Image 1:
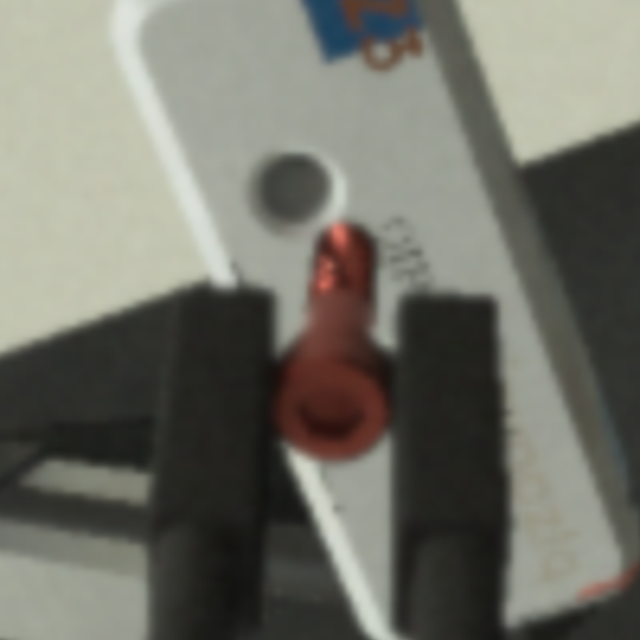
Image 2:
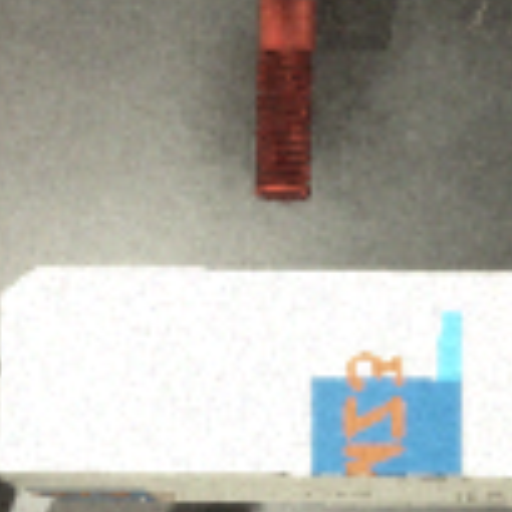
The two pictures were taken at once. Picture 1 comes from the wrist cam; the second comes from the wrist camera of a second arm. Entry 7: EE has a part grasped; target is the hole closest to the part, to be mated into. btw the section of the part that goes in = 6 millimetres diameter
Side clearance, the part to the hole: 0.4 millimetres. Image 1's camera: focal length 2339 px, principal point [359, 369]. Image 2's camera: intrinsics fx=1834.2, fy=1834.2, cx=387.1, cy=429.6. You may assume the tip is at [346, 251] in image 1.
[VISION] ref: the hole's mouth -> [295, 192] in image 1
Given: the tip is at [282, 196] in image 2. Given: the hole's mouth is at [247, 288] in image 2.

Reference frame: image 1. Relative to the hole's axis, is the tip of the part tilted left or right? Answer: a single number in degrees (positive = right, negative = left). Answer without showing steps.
1.4
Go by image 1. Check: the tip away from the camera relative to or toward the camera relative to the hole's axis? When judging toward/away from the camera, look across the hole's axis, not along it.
Away
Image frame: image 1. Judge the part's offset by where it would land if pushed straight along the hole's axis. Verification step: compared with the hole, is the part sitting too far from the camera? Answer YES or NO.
YES
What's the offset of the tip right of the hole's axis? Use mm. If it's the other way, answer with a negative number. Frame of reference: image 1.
4.7
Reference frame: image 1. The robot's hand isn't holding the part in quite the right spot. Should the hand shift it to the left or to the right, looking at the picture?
It should shift it to the left.
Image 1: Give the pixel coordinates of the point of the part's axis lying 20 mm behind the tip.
[337, 350]
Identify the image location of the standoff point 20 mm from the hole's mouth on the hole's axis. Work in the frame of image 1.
[288, 278]
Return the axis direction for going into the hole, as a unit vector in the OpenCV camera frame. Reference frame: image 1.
[0.00, -0.42, 0.91]
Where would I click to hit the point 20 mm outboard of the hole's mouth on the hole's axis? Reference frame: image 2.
[252, 91]
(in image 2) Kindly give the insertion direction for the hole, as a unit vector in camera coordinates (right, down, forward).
[-0.01, 0.99, -0.13]
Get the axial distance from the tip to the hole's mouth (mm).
10.4
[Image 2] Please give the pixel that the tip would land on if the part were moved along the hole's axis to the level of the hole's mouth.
[280, 297]
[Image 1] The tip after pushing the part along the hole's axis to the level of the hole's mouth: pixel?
[347, 208]
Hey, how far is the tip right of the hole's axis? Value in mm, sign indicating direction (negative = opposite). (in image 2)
3.3
